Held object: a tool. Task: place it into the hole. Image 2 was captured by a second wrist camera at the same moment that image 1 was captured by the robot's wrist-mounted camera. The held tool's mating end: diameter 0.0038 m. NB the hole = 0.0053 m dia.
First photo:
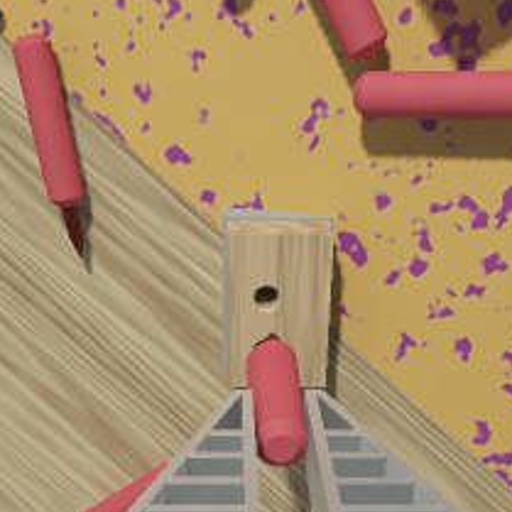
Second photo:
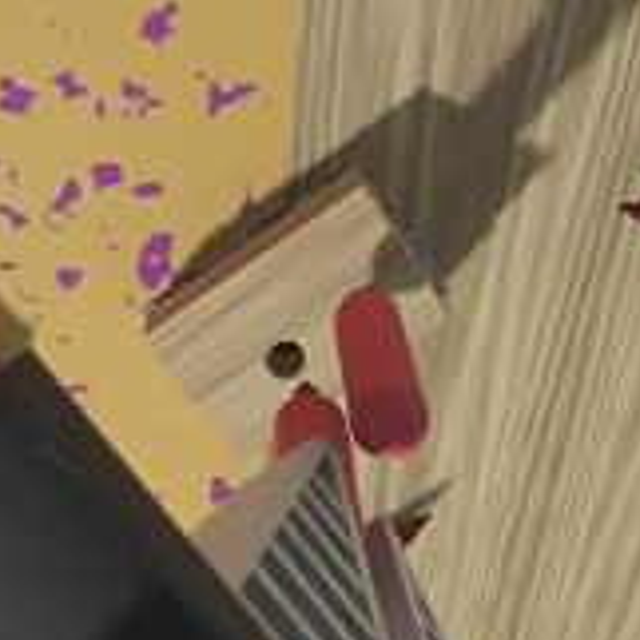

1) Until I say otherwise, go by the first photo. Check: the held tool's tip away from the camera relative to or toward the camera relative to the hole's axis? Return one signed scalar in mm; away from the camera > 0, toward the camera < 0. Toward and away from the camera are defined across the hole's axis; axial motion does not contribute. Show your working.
The first photo: tip at (271, 333), hole at (266, 298)
The second photo: tip at (304, 381), hole at (287, 359)
Let g be the gap along the axis, d the offset away from the first photo's camera, and s the offset to the right in the first photo
s ≈ 0.4 mm
In the first photo it looks 7.2 mm out along the axis: 0.33 g + 0.94 d = 7.2
In the second photo it looks 3.1 mm out along the axis: 0.35 g - 0.56 d - 0.75 s = 3.1
Solving: g = 14.1 mm, d = 2.7 mm
Answer: 2.7
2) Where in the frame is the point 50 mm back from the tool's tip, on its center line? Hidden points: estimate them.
(280, 445)
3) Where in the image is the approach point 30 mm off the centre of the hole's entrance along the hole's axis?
(271, 350)
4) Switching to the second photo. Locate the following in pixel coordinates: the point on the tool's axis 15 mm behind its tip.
(309, 427)
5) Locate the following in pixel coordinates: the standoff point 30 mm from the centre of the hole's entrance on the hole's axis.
(293, 447)
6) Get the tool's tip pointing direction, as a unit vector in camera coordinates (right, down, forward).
[-0.01, -0.49, 0.87]
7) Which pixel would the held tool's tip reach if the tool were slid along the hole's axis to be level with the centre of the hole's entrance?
(300, 344)
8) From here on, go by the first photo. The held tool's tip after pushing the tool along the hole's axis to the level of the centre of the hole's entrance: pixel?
(269, 310)
